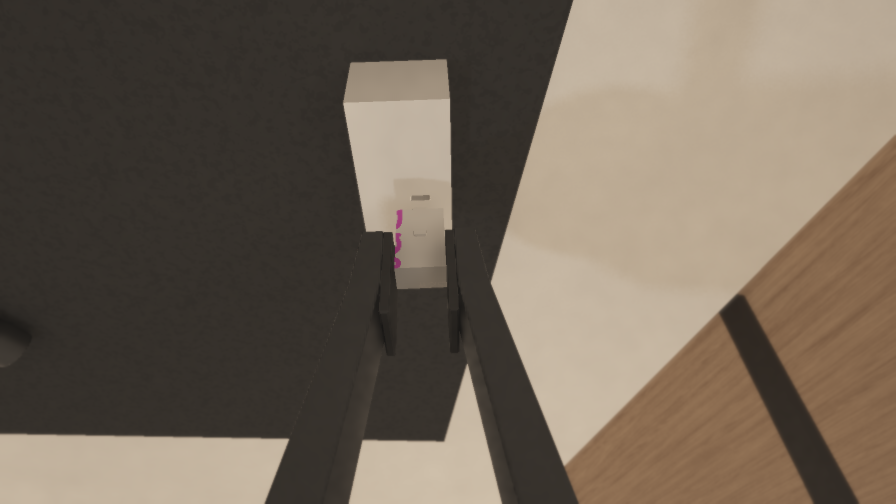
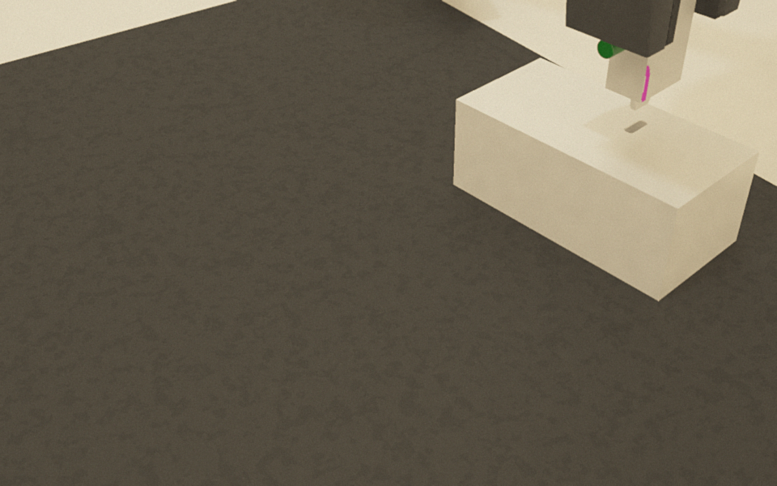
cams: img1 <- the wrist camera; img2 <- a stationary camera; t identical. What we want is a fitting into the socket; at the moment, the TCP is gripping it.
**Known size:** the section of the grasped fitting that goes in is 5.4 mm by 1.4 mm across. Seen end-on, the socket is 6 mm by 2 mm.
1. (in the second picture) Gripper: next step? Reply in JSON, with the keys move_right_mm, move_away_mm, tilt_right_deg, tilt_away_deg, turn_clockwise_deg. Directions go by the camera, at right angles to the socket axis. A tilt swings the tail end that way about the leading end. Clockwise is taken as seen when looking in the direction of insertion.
{"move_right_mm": 0.0, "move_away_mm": 0.0, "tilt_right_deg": 0, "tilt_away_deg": 0, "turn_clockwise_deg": 0}
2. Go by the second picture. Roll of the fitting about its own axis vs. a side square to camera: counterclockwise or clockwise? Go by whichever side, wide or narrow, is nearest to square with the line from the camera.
Clockwise
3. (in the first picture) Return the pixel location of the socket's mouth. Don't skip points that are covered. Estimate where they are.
[420, 198]
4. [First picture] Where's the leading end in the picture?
[420, 208]
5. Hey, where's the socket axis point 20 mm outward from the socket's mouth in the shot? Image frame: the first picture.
[420, 244]
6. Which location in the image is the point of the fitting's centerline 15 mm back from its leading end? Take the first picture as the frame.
[420, 243]
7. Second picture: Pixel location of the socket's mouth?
[635, 126]
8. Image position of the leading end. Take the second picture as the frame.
[639, 105]
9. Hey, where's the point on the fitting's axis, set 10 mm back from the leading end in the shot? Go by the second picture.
[646, 61]
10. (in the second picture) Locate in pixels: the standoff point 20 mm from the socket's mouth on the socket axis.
[650, 36]
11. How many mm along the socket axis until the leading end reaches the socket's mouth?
5 mm
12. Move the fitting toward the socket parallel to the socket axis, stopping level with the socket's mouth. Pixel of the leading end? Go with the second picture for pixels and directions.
[635, 126]
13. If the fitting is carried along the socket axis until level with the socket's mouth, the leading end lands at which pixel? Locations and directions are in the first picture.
[420, 198]
